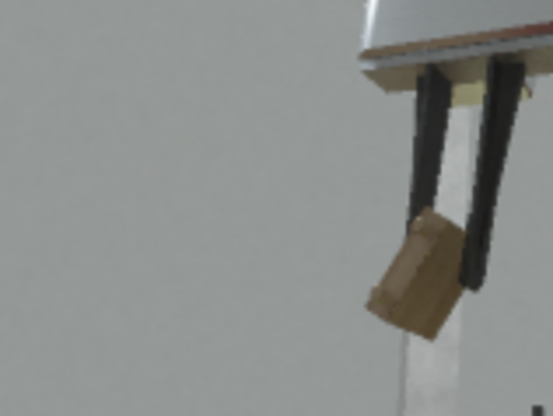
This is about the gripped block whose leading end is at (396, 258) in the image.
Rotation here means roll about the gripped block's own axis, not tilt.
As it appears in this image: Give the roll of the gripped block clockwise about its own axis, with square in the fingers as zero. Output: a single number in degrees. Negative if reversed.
28
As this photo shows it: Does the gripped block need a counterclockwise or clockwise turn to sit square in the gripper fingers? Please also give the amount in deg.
counterclockwise, 28°
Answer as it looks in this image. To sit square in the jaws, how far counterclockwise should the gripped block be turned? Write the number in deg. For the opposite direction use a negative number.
28
